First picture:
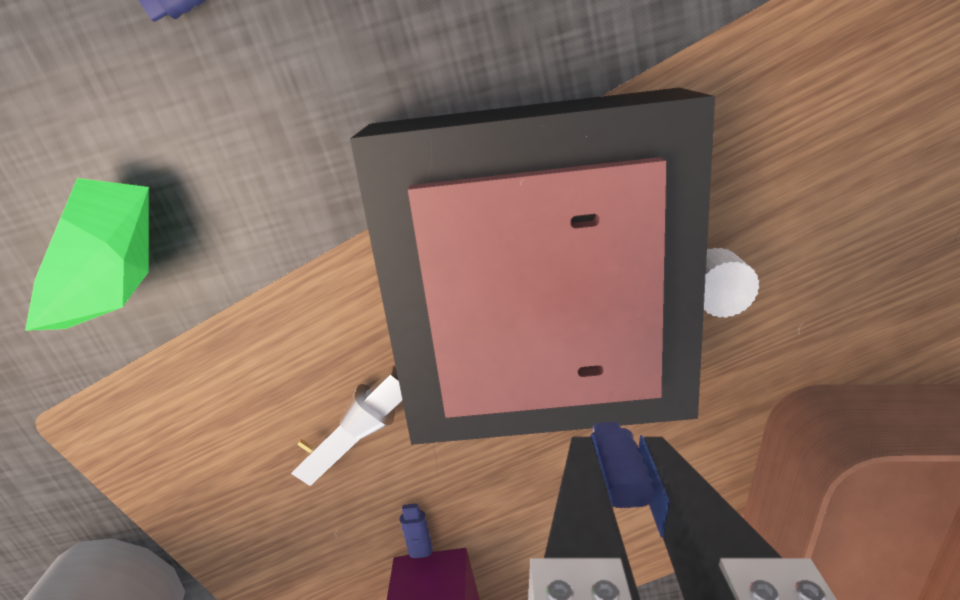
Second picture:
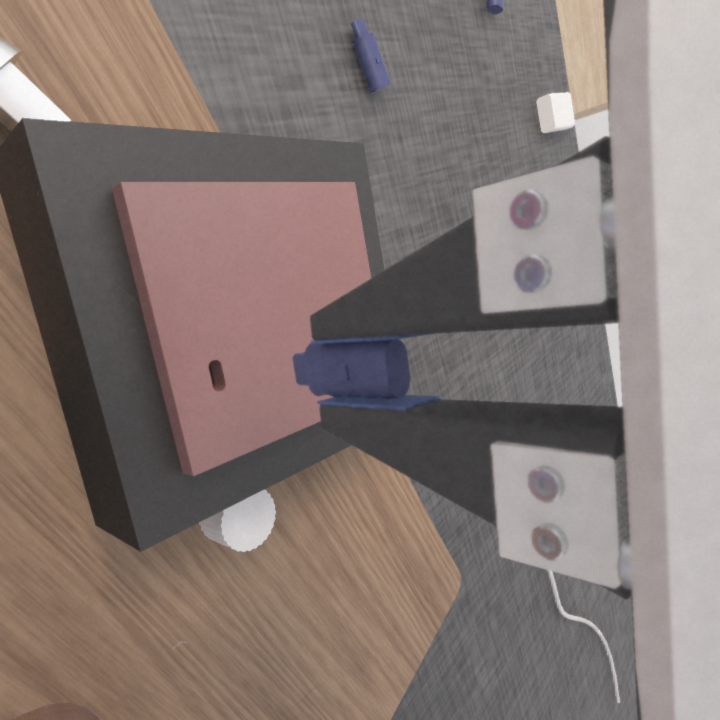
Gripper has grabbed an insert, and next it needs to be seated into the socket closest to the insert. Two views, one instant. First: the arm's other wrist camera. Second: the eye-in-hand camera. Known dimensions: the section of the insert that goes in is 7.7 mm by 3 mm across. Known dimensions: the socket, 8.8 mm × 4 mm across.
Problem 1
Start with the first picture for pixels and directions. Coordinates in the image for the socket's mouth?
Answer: (590, 371)
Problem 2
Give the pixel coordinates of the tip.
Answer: (606, 426)
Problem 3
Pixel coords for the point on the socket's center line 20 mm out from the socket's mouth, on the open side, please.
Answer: (602, 405)
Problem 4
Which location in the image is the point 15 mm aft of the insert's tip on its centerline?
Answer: (618, 459)
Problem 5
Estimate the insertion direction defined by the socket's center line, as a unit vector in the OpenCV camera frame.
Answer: [0.00, -0.41, 0.91]
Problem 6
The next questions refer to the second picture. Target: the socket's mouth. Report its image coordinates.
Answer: (217, 375)
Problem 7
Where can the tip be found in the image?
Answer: (298, 369)
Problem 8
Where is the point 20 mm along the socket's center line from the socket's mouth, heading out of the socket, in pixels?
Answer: (259, 376)
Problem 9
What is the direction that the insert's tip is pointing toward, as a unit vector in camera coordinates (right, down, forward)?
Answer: [-0.75, 0.00, 0.67]
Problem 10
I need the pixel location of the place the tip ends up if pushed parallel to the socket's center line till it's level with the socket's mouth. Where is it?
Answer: (222, 369)
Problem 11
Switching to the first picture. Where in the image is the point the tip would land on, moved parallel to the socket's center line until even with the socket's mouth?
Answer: (586, 366)
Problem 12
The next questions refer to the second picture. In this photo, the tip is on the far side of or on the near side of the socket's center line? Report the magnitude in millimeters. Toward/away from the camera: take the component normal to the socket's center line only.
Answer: 1.7 mm to the far side
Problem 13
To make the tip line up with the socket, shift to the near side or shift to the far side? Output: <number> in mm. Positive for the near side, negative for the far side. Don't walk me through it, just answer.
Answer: +1.7
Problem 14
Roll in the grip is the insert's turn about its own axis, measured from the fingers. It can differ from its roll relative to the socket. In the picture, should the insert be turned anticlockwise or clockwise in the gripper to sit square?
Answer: clockwise
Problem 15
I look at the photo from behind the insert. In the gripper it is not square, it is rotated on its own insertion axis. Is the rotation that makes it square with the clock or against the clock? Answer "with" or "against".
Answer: with
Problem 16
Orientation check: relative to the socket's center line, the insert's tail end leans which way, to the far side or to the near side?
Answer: Far side
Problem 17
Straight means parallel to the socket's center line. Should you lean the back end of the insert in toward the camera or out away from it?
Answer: toward
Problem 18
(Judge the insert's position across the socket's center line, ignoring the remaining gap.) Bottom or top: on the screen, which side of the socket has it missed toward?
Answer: top
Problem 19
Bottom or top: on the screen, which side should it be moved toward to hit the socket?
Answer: bottom
